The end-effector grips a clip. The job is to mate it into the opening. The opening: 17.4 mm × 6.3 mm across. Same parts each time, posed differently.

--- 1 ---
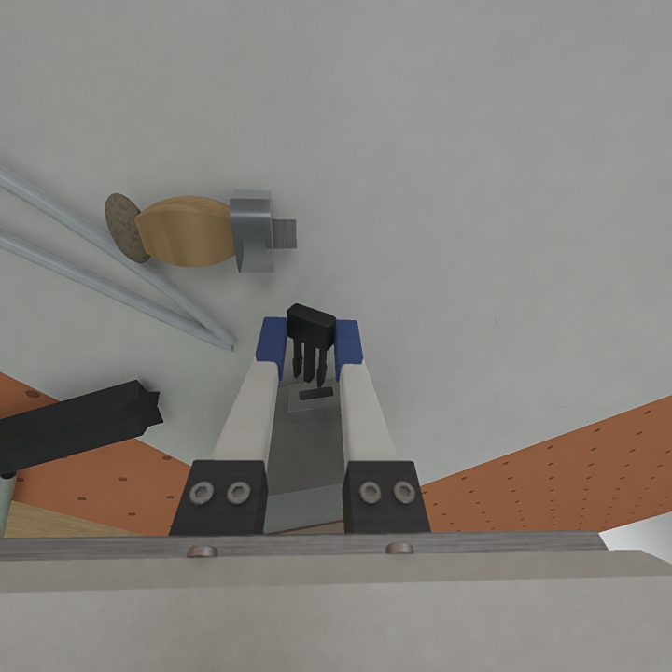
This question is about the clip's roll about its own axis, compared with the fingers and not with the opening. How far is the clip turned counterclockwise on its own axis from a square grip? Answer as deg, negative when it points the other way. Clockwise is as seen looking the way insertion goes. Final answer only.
-28
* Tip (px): (309, 379)
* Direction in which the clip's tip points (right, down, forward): [-0.07, 0.76, 0.65]

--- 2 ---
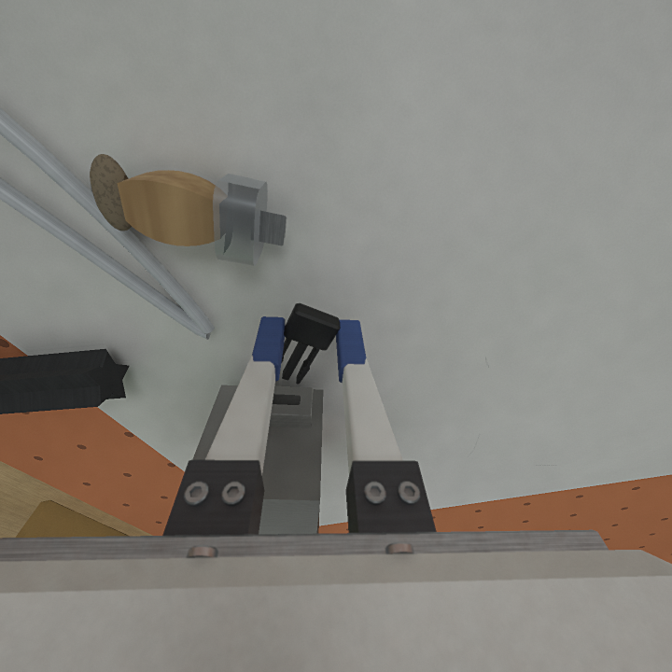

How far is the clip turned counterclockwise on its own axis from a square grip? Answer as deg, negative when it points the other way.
0
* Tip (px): (285, 376)
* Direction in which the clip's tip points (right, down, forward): [-0.44, 0.70, 0.57]

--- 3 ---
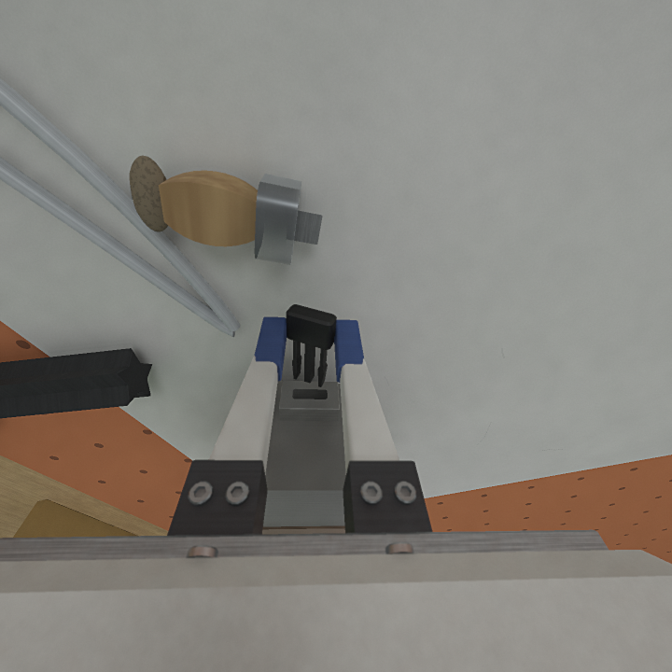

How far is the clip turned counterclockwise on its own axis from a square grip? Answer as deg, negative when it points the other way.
-22

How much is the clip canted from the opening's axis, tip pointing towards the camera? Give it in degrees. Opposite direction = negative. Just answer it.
0
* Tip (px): (309, 379)
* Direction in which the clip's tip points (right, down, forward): [-0.07, 0.76, 0.65]

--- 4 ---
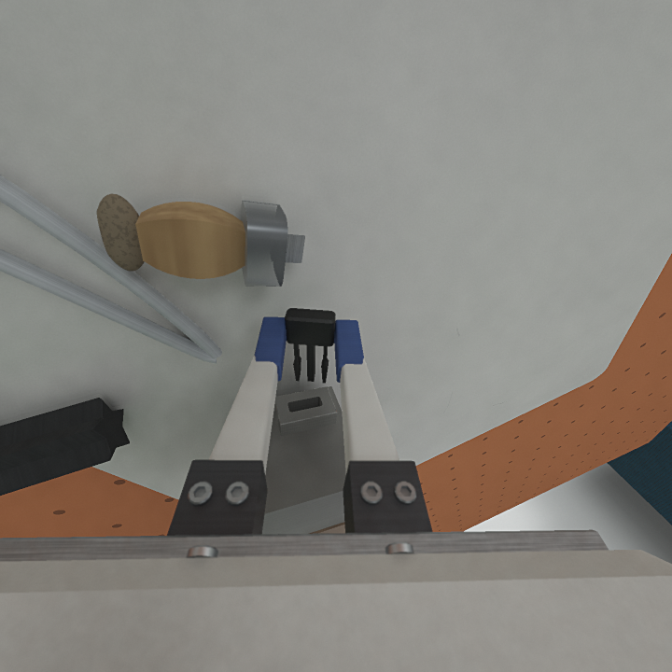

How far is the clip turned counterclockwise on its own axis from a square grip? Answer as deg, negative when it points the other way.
-6

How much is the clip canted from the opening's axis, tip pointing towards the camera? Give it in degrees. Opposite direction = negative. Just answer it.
-2
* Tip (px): (311, 378)
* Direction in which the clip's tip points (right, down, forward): [-0.04, 0.74, 0.68]

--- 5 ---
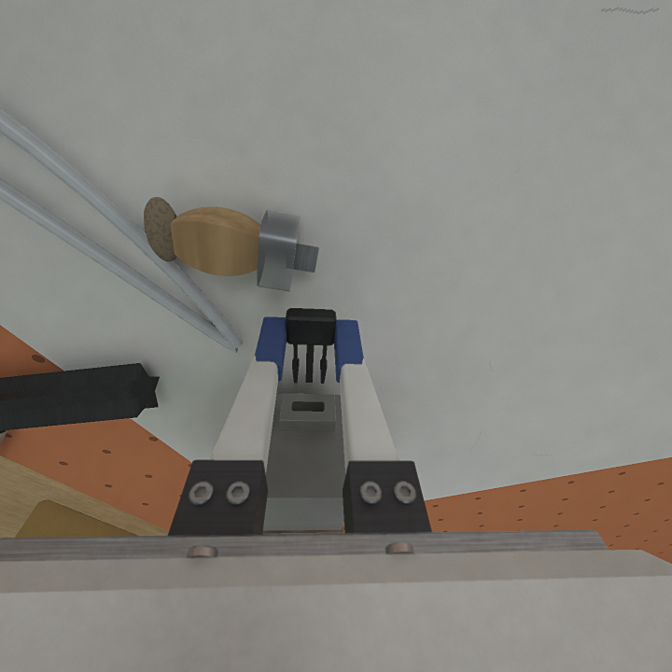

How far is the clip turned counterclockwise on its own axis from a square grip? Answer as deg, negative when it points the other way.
0

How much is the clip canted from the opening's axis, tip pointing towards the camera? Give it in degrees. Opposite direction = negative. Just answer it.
0
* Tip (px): (309, 379)
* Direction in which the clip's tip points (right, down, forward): [-0.07, 0.76, 0.65]

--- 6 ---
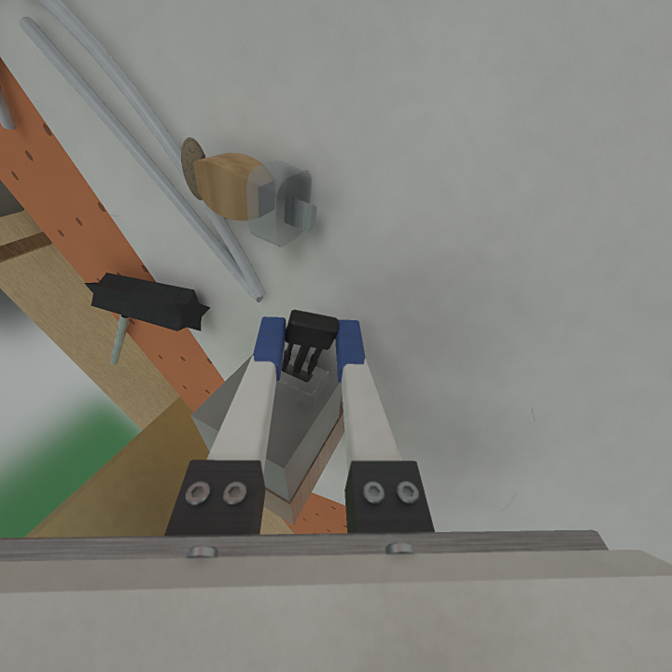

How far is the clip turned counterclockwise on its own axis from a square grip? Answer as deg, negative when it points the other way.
-1

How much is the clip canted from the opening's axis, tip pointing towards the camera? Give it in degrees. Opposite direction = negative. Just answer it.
-11
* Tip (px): (296, 369)
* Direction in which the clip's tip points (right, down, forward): [-0.29, 0.57, 0.77]

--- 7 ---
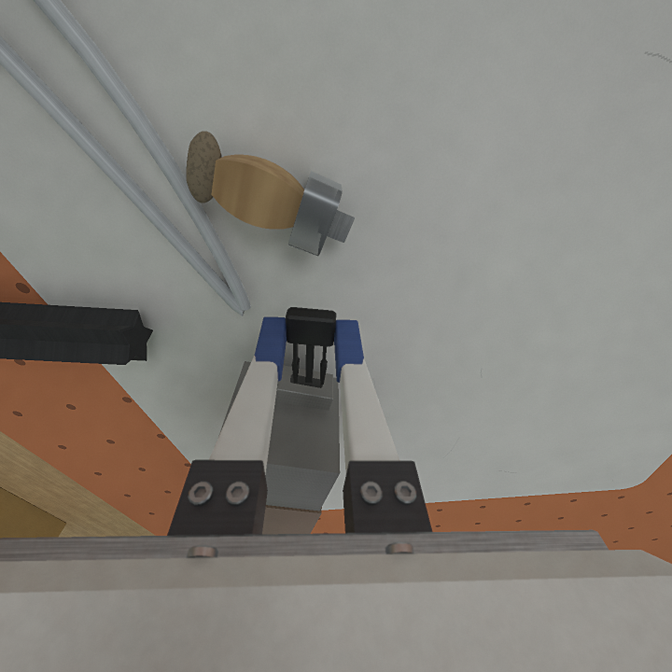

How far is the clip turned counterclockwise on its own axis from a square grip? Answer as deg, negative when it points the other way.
-5

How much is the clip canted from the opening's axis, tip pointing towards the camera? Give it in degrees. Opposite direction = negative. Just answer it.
-3
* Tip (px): (309, 379)
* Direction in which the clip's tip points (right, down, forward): [-0.07, 0.76, 0.65]

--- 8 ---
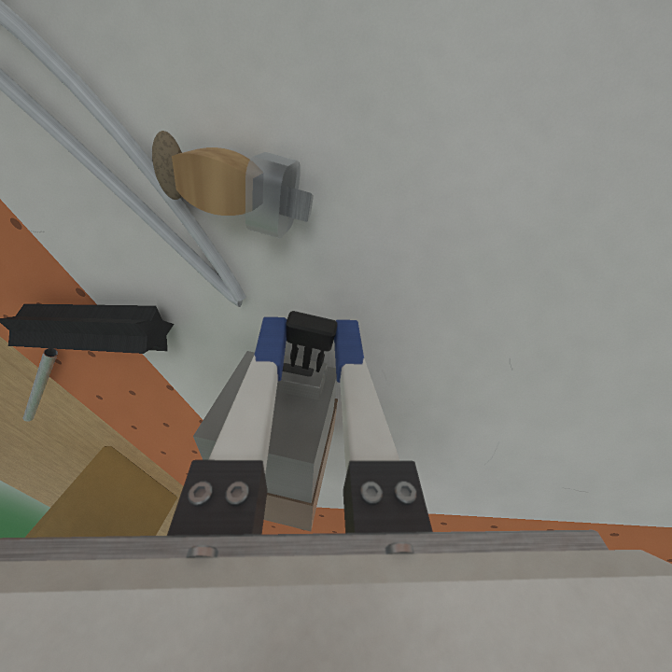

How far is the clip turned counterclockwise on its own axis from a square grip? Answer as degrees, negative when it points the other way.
-11

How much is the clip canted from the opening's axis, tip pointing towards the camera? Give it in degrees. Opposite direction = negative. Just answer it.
-19
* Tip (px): (306, 365)
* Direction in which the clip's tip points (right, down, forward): [-0.14, 0.50, 0.86]
